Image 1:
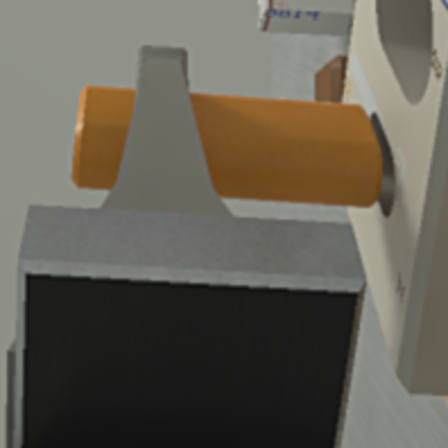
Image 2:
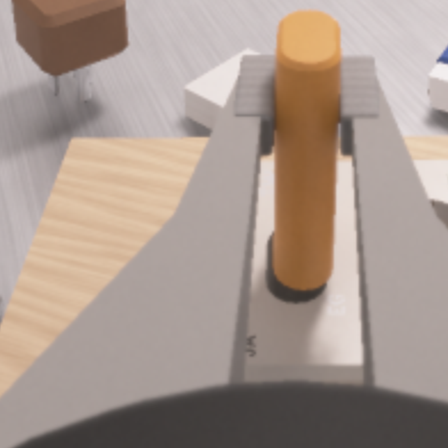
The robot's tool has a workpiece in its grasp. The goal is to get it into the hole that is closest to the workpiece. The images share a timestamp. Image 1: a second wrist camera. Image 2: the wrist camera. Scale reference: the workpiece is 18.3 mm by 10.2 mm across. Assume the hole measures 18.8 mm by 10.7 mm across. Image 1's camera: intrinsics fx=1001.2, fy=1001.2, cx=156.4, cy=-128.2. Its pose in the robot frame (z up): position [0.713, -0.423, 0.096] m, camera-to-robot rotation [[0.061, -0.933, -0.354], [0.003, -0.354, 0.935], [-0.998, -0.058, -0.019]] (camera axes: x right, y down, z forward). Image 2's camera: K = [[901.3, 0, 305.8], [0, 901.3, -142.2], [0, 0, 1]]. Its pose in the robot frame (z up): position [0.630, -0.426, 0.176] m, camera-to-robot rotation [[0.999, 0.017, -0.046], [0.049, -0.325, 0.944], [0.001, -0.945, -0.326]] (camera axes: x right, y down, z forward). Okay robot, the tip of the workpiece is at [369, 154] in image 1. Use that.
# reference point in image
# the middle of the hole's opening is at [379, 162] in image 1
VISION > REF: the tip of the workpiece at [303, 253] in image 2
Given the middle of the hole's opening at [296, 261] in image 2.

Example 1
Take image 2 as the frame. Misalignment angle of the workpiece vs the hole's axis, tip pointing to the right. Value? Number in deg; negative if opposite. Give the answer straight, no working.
-1
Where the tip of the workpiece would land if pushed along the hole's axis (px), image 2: [303, 261]
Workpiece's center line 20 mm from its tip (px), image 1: [235, 145]
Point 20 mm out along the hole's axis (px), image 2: [296, 166]
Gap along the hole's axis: 1.7 mm
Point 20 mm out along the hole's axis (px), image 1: [245, 155]
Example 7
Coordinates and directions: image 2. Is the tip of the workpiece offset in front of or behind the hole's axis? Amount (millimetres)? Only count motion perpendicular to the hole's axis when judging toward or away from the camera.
0.0 mm
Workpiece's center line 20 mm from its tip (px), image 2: [305, 157]
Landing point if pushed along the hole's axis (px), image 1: [380, 155]
